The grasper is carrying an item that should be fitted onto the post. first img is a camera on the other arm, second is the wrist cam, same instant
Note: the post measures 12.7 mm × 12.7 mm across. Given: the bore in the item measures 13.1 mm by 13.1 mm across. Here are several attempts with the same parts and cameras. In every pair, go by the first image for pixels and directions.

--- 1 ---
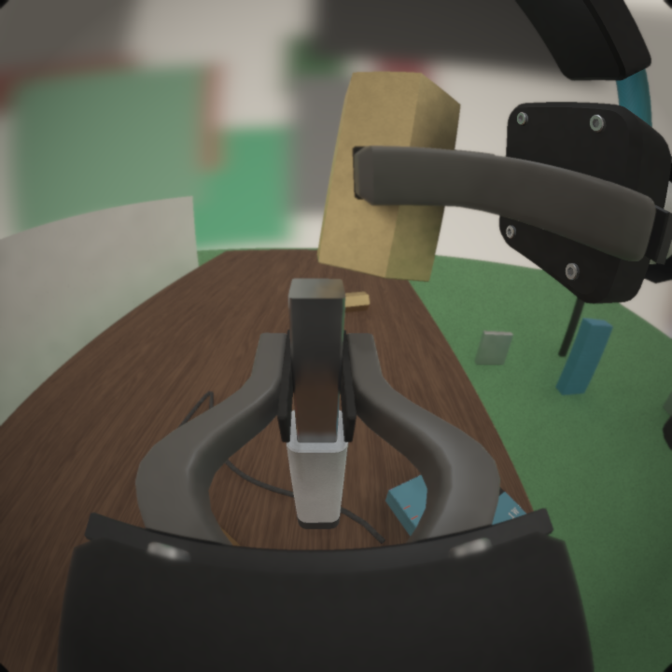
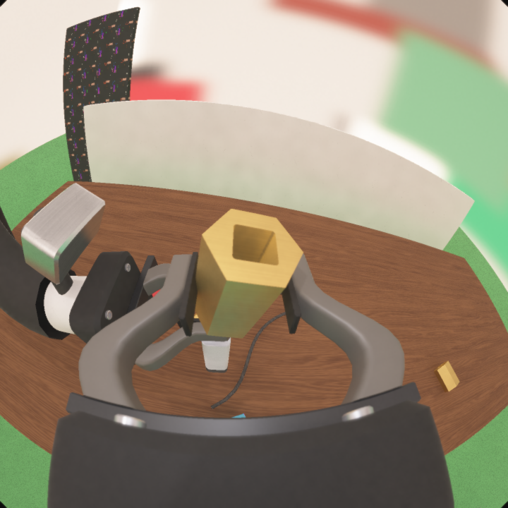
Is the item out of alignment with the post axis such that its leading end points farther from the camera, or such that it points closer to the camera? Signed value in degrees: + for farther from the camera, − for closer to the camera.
-9

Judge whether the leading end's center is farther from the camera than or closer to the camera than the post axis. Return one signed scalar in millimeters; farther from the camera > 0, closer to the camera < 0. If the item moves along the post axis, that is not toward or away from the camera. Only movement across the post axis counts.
+6
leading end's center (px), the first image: (369, 267)

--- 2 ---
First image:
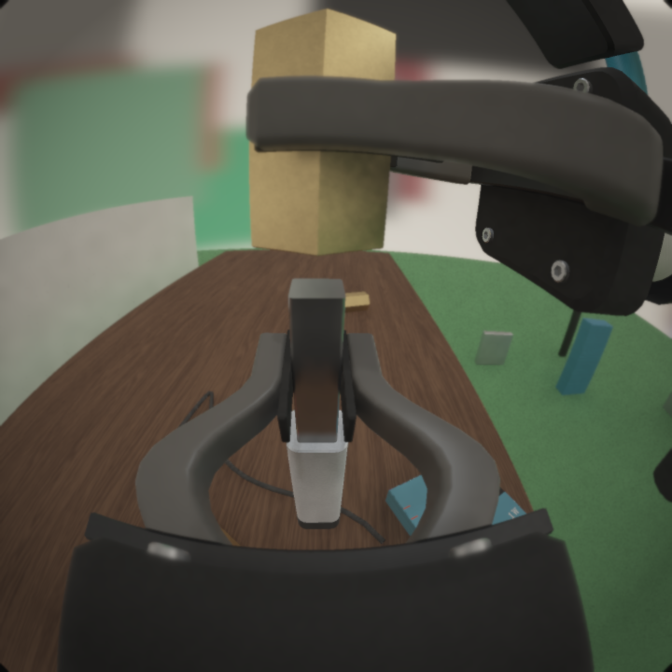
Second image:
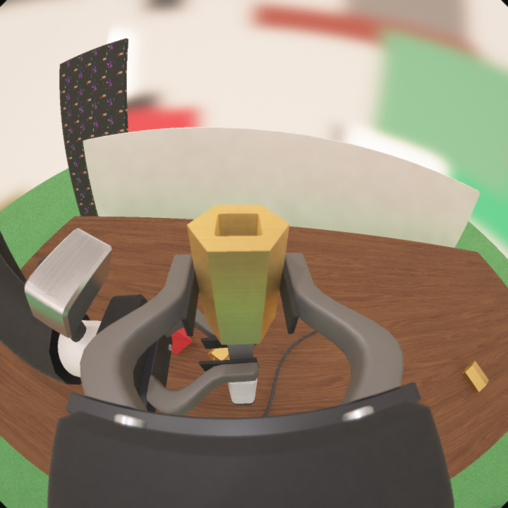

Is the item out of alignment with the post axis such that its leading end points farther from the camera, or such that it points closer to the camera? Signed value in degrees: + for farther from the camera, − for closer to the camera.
0

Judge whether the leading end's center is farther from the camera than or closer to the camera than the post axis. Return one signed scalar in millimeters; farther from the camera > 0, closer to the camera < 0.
0
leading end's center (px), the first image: (317, 239)

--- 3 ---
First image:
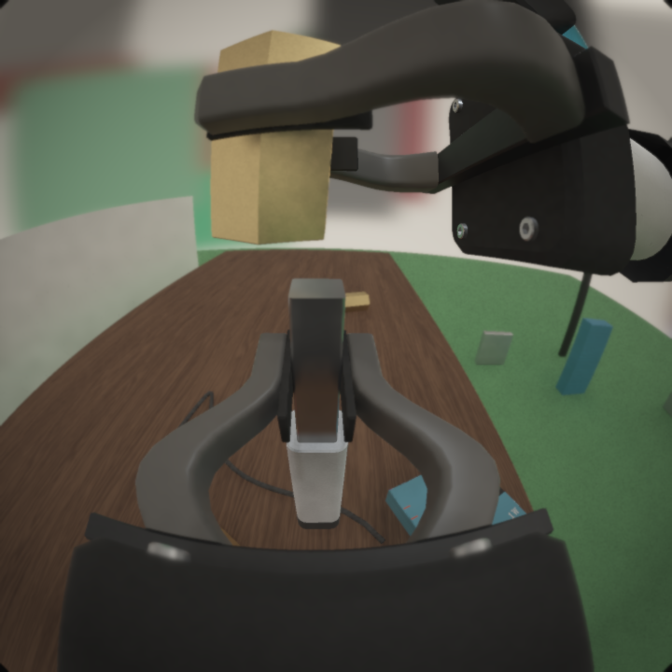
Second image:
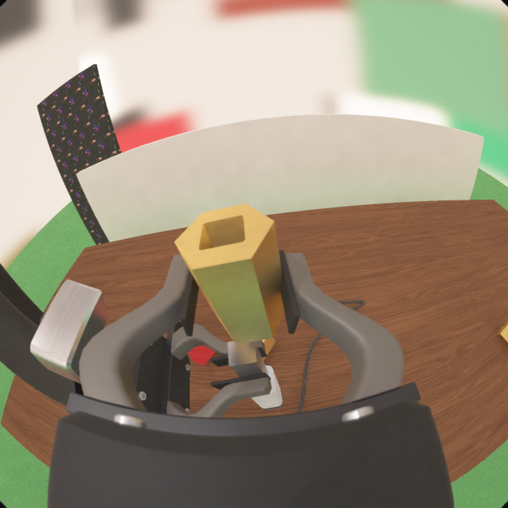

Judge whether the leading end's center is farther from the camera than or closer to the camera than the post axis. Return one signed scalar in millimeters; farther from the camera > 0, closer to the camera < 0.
+9
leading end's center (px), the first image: (272, 232)
